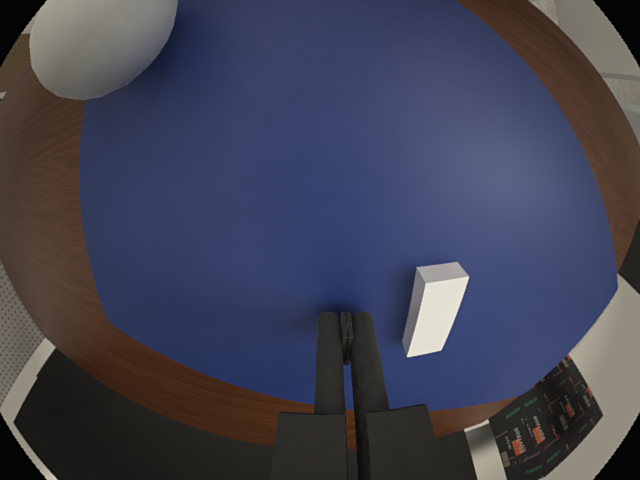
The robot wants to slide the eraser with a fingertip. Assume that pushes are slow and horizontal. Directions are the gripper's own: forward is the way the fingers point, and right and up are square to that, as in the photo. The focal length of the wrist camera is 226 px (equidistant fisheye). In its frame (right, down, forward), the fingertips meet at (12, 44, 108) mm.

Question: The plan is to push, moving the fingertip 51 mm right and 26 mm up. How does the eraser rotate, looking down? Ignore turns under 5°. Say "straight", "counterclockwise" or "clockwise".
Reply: clockwise

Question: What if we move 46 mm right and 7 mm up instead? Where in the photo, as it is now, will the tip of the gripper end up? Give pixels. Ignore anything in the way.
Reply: (431, 312)

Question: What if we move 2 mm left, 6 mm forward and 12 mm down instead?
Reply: (338, 332)
